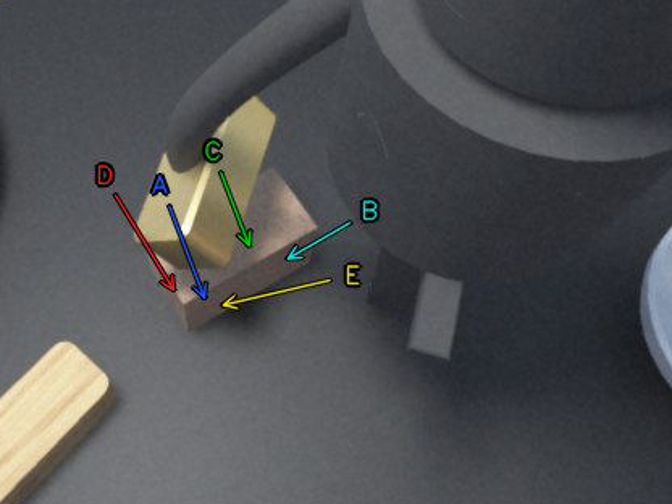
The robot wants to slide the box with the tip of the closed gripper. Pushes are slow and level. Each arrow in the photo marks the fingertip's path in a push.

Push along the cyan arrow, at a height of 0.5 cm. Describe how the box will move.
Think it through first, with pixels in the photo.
The push goes from (350, 222) to (288, 258).
In the photo, it goes mostly left.
The center of mass is at (230, 250). Projected to the push's height, it's at (230, 262).
The push's line passes below the center of mass.
Pushing left, below the center of mass, turns it clockwise.
Answer: It slides, and turns clockwise by about 10° (seen from above).
